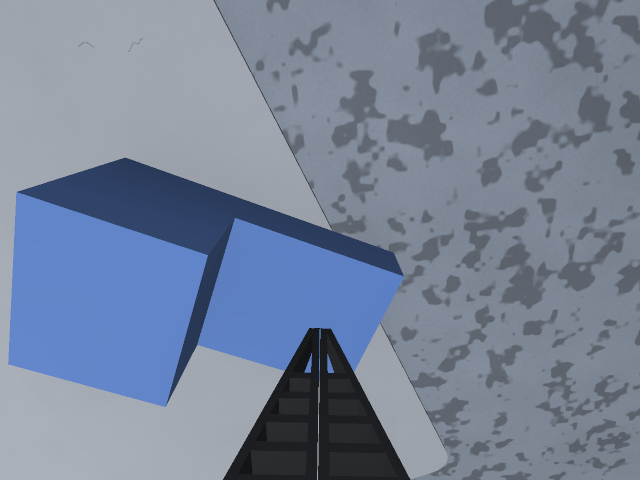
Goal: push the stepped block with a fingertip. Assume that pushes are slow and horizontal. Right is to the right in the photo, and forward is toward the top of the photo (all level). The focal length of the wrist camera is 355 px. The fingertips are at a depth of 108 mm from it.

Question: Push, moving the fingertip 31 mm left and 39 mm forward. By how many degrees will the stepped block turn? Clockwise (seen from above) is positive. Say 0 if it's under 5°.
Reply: -19
